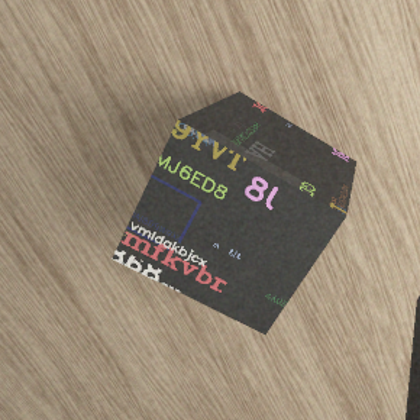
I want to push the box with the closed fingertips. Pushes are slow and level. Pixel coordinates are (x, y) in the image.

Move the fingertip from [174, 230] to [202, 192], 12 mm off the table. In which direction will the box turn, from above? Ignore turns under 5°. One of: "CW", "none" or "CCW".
CW
